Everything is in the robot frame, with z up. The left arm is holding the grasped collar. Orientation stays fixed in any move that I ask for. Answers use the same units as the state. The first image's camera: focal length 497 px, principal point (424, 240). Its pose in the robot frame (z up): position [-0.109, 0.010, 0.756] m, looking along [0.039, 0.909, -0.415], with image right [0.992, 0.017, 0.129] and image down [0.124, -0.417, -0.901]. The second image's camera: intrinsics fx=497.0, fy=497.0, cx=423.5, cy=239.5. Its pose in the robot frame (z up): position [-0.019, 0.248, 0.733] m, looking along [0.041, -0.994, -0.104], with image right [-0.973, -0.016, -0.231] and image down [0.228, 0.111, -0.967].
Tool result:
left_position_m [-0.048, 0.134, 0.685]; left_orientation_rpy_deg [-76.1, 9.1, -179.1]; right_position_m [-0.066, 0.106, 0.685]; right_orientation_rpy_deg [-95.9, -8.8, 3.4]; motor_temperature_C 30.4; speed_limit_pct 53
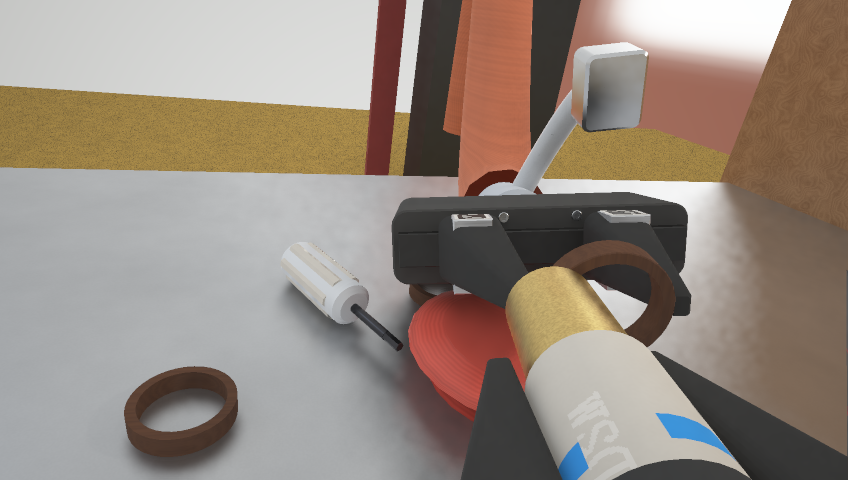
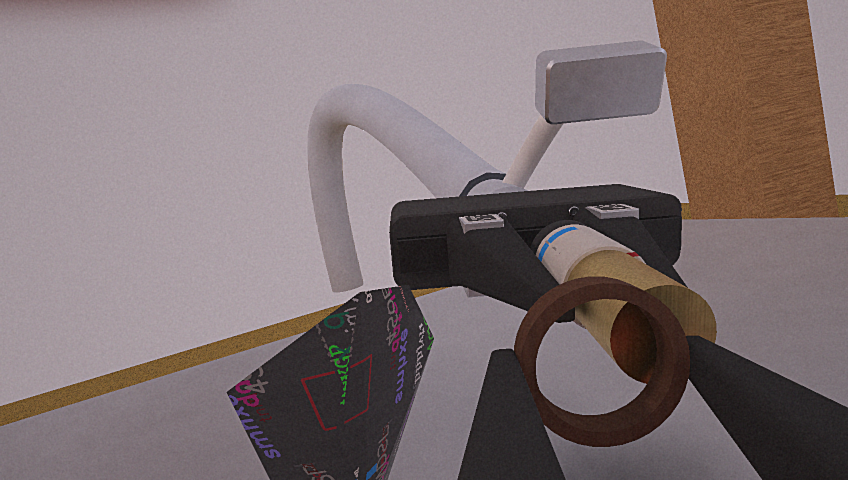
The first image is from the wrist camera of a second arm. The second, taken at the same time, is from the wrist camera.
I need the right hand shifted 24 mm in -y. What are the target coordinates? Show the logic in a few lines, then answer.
Now at [-0.066, 0.106, 0.685]
Move by [0.000, -0.024, 0.000]
x: -0.066 + 0.000 = -0.066
y: 0.106 - 0.024 = 0.082
z: 0.685 + 0.000 = 0.685
=> [-0.066, 0.082, 0.685]

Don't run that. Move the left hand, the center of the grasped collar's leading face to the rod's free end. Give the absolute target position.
[-0.066, 0.132, 0.685]
